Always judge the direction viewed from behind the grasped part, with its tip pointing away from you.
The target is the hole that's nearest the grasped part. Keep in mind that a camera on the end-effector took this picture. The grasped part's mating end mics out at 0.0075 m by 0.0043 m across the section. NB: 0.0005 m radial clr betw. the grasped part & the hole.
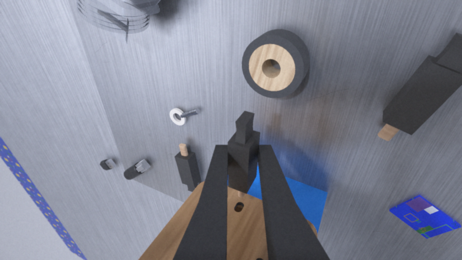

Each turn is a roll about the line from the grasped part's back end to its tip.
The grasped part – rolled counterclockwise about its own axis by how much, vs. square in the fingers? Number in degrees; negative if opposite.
-26
